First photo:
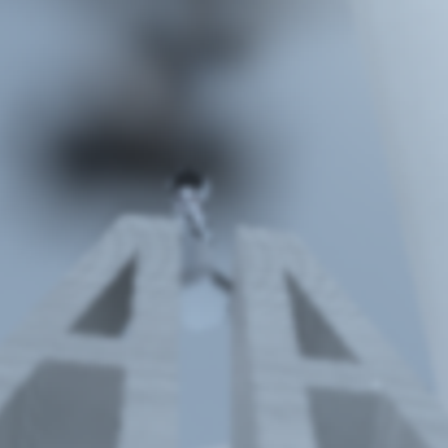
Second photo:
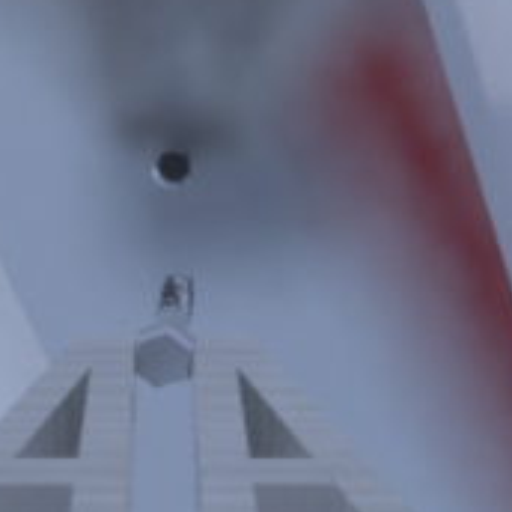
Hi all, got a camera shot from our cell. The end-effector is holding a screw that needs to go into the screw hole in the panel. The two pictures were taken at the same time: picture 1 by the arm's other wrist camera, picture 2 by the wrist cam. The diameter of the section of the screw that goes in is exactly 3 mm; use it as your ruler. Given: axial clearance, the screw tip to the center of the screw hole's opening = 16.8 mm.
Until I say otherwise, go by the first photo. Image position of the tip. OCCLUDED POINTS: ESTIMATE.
(188, 203)
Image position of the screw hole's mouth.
(188, 186)
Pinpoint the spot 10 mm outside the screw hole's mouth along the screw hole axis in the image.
(189, 225)
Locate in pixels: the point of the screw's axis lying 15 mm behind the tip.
(200, 293)
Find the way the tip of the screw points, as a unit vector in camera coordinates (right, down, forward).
[-0.08, -0.48, 0.87]
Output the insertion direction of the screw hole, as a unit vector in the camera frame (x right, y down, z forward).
[-0.02, -0.40, 0.92]
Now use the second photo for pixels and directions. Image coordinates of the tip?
(179, 287)
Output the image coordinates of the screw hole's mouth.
(173, 169)
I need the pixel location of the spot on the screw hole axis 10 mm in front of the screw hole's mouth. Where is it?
(172, 206)
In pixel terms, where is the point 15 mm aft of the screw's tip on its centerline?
(165, 350)
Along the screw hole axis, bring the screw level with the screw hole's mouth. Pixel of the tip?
(181, 217)
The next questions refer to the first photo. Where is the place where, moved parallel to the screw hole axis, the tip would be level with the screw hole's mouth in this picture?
(185, 138)
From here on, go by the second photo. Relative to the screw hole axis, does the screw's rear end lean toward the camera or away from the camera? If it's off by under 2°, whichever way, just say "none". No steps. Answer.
Toward
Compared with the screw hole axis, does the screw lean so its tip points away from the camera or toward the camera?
Away
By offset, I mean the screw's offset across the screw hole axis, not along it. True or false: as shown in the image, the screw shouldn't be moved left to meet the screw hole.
False
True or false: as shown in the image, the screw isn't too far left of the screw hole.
True
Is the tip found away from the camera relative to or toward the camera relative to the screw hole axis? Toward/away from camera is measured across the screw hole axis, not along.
Away
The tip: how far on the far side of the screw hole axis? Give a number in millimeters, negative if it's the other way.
5.0
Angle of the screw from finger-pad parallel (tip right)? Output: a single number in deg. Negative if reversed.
5.0
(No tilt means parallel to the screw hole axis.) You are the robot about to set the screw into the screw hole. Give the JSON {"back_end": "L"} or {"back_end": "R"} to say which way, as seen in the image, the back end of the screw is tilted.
{"back_end": "L"}
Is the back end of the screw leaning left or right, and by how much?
Left, 3.9°
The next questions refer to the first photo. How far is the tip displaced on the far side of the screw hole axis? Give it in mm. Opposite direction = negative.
-5.1
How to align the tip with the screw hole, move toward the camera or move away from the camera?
Away
